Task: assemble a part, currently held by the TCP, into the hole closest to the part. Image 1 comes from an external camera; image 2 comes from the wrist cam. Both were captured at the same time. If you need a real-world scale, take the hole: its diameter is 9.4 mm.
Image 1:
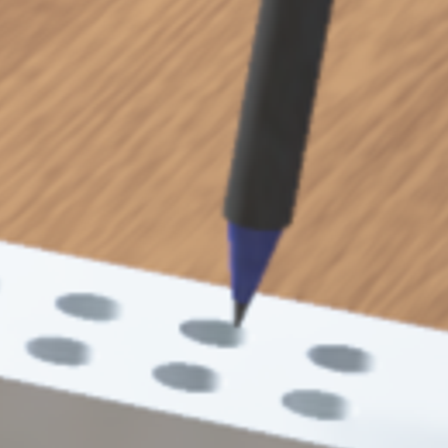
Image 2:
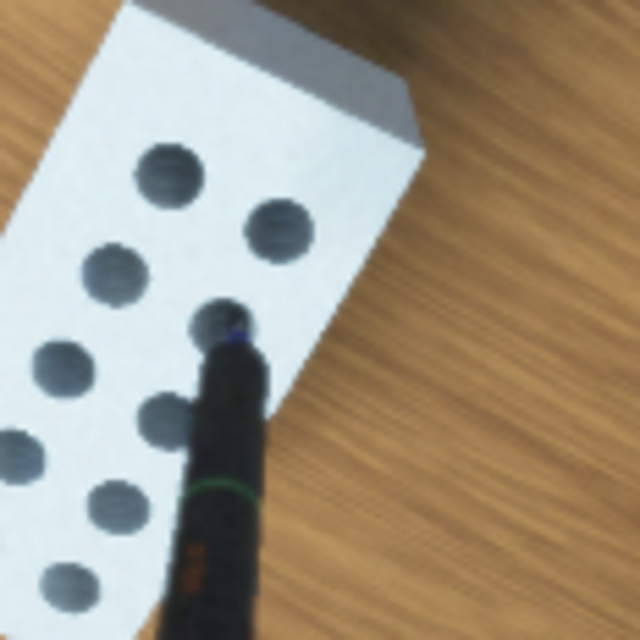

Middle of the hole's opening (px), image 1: x=189, y=377
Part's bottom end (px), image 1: x=237, y=326
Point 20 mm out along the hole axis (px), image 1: x=216, y=226
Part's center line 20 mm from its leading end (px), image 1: x=265, y=172
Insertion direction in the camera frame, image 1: [-0.05, 0.87, 0.49]
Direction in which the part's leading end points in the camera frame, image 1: [-0.05, 0.87, 0.49]
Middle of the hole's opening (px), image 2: x=223, y=329
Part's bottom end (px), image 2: x=239, y=326
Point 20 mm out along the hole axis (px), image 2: x=214, y=392
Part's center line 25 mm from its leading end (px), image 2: x=230, y=411
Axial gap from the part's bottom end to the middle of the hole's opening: 8.1 mm
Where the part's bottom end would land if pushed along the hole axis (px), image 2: x=242, y=303
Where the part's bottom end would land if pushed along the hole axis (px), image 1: x=225, y=386

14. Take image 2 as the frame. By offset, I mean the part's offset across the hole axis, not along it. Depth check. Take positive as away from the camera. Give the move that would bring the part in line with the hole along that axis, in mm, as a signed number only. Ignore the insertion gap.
+4.2

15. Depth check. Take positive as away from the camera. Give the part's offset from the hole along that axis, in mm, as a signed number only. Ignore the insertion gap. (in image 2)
-4.2

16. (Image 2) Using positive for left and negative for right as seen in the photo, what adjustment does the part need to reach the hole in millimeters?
+2.1 mm

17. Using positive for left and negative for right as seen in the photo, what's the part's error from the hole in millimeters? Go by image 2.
-2.1 mm
